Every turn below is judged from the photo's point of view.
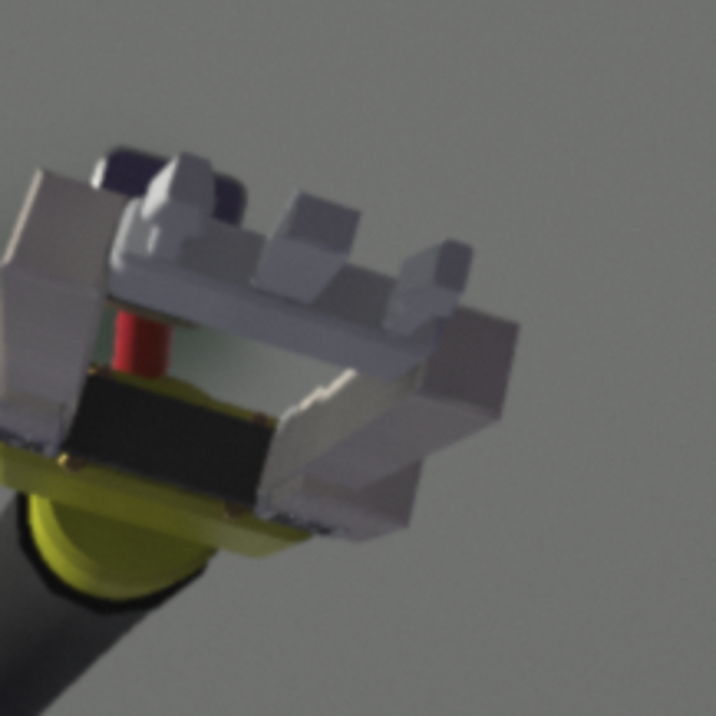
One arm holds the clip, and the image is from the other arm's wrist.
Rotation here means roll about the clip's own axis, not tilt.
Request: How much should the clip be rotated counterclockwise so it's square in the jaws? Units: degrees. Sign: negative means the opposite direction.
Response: 0
